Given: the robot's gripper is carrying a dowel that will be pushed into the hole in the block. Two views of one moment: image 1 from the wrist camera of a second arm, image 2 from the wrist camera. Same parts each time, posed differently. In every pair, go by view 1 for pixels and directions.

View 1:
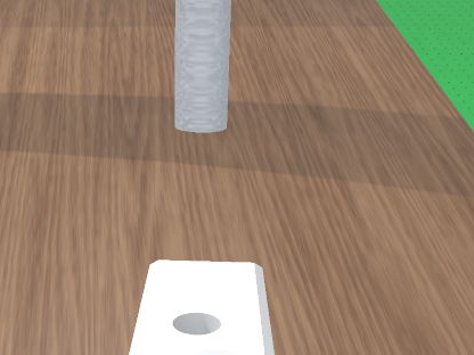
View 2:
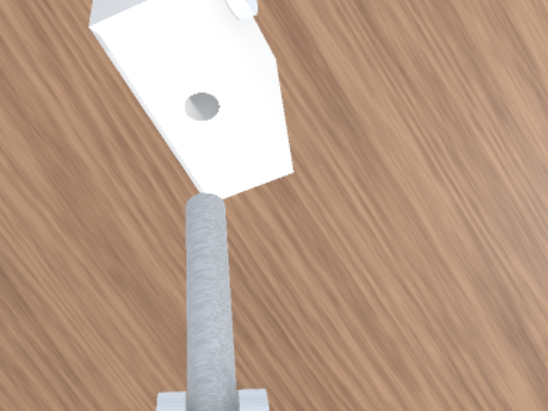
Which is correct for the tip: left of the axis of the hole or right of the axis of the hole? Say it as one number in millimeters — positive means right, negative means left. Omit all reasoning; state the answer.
0.0
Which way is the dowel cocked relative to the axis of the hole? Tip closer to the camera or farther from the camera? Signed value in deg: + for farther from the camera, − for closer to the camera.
0
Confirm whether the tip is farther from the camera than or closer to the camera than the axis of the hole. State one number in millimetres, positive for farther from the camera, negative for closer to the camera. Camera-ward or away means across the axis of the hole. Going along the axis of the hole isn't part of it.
0.0
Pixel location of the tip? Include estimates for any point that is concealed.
(200, 126)
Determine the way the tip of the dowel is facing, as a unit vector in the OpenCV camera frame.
[-0.02, 0.92, 0.40]

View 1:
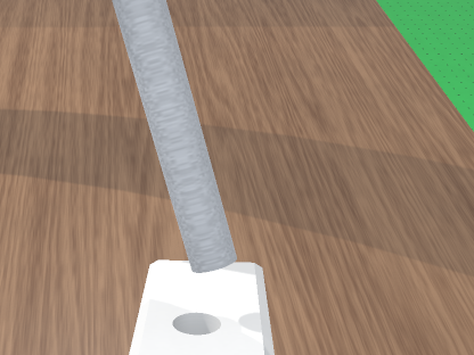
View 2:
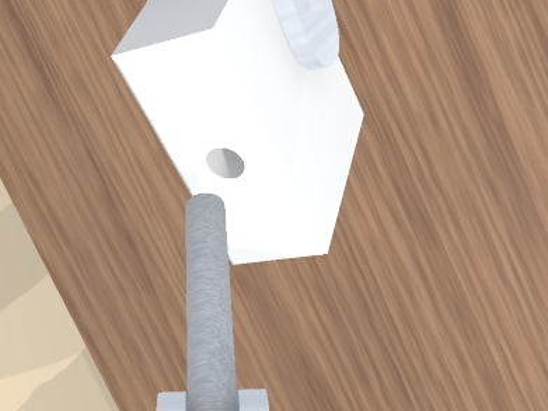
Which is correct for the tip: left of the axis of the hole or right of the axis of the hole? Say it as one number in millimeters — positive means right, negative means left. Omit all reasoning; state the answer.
1.7
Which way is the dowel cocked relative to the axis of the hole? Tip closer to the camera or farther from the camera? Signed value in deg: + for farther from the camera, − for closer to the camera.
-7
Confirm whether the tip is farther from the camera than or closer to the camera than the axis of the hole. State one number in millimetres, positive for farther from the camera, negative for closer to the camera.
1.6
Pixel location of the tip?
(214, 264)
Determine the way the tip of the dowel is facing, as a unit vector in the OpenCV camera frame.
[0.27, 0.93, 0.27]

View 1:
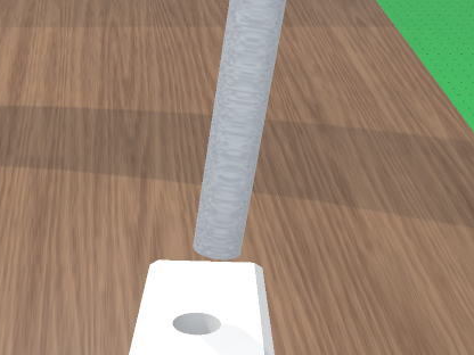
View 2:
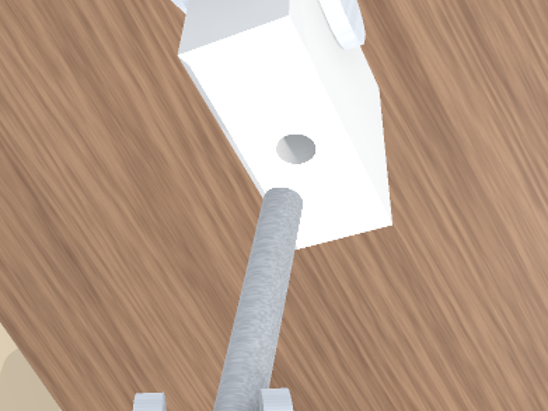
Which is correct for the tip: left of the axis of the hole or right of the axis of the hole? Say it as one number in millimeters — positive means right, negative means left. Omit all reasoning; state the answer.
1.9
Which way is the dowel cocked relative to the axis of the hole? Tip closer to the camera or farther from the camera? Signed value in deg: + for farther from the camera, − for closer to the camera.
2
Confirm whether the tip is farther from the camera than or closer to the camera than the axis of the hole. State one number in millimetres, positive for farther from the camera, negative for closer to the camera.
0.8
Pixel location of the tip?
(216, 249)
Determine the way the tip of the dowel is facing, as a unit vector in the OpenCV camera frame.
[-0.14, 0.89, 0.42]

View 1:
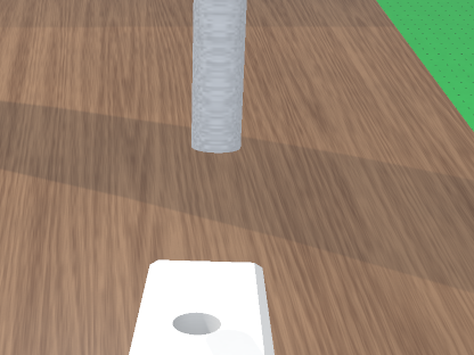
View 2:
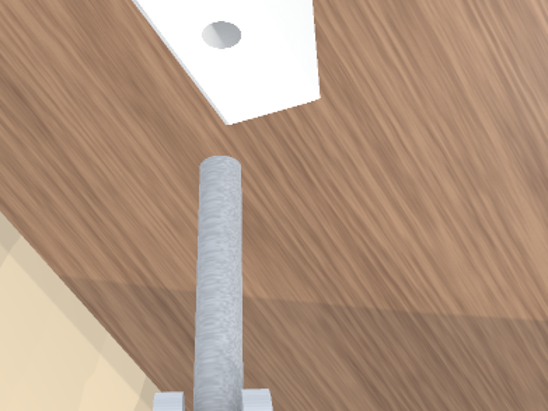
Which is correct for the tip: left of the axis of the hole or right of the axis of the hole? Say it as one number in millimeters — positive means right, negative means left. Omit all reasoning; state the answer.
1.5
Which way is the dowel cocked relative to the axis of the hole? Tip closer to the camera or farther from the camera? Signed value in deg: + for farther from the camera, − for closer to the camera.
0
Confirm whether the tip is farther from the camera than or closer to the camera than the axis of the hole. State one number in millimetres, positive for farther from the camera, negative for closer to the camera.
3.2
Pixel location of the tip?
(216, 146)
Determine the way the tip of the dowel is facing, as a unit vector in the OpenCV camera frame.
[-0.02, 0.92, 0.40]

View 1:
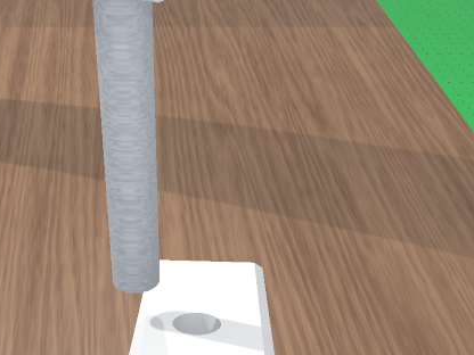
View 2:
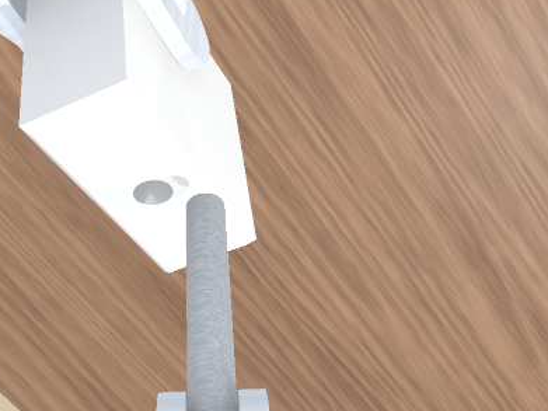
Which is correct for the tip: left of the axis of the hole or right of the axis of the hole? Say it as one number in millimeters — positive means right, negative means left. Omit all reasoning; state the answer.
-6.3
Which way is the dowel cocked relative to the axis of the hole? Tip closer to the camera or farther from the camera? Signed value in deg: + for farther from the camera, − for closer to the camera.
10
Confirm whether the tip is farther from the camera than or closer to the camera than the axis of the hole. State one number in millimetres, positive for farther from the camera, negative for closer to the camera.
1.6
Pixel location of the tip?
(136, 279)
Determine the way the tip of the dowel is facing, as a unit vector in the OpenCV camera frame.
[-0.01, 0.83, 0.55]

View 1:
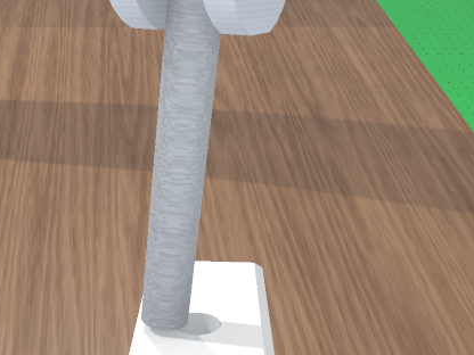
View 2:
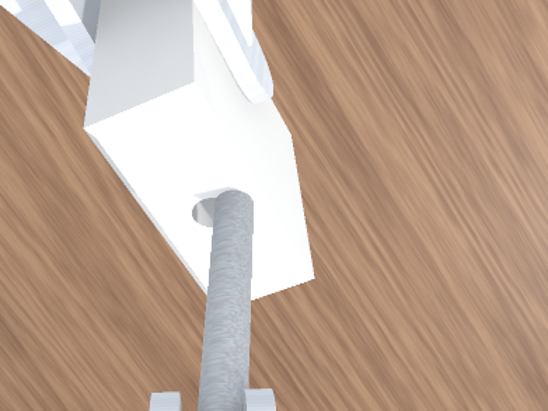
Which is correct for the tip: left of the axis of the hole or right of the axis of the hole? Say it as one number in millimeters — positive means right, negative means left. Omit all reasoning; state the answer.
-3.4
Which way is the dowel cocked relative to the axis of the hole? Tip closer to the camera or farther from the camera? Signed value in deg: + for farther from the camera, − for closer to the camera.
2
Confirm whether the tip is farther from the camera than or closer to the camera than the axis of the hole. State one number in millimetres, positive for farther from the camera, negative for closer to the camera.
-0.5
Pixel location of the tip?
(164, 318)
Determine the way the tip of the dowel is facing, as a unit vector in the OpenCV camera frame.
[-0.11, 0.90, 0.42]
